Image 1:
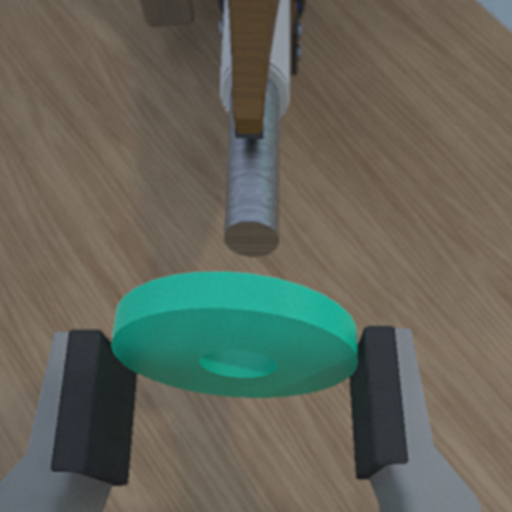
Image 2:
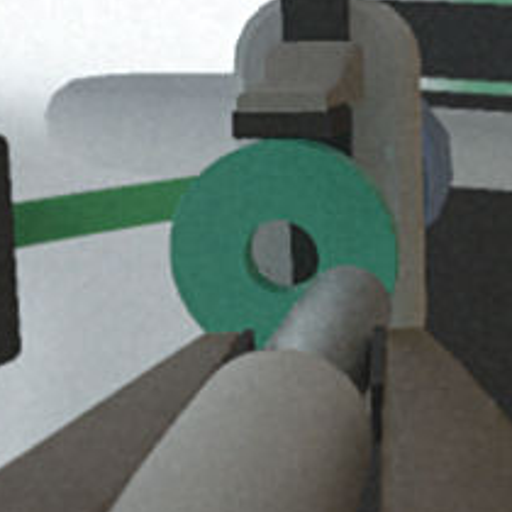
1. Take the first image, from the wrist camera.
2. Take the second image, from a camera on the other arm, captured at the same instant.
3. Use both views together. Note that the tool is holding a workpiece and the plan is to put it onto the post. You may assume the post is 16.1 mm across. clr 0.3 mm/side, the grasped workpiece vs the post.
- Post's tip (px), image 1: [251, 240]
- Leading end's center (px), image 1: [240, 336]
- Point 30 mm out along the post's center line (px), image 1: [249, 334]
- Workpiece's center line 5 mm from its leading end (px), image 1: [239, 357]
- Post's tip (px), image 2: [347, 309]
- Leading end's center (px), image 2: [281, 257]
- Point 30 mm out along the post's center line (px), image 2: [368, 269]
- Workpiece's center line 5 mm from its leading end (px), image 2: [286, 251]
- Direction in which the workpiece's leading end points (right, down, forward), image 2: [-0.11, 0.19, -0.98]
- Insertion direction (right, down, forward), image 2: [-0.09, 0.17, -0.98]
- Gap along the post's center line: 40.2 mm
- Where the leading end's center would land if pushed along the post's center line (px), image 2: [234, 308]
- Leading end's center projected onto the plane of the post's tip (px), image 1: [245, 186]

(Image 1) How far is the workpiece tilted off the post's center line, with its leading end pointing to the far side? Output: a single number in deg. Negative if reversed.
-1

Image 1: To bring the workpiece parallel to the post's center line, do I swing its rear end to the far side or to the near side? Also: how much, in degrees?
Near side, 1°

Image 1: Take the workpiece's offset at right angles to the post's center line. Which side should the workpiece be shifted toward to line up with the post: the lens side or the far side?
the far side

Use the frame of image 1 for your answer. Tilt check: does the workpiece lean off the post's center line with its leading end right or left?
Right

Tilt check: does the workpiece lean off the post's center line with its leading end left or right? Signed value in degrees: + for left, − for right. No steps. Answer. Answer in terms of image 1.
-2
